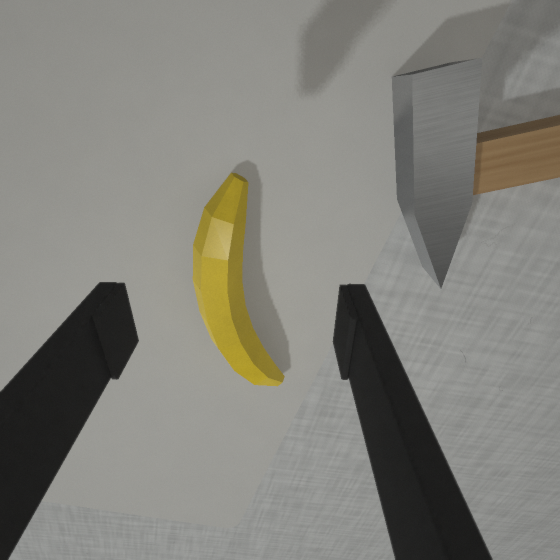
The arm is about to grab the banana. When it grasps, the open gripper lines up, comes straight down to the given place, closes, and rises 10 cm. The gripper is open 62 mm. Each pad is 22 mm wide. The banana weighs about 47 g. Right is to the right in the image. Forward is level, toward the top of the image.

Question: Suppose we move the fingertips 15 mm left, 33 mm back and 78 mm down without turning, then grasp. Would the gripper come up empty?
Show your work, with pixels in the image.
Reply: Open fingertips: (170, 280) and (282, 281)
Their height above the table: 7 mm
Way in: clear.
The fingers overlap it by 16 mm from their tips.
Width at the pads: 26 mm
Once gripped, the pads press on it head-on.
Weight: about 47 g
Center of mass: (232, 306), 17 mm horizontally from the middle of where it's gripped
The pads can hold that.
Answer: No

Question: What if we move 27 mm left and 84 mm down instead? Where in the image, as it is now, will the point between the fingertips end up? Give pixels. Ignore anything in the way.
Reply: (200, 220)

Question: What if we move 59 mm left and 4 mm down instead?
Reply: (48, 306)

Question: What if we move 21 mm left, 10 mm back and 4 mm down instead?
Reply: (174, 331)

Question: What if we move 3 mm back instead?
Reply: (235, 321)
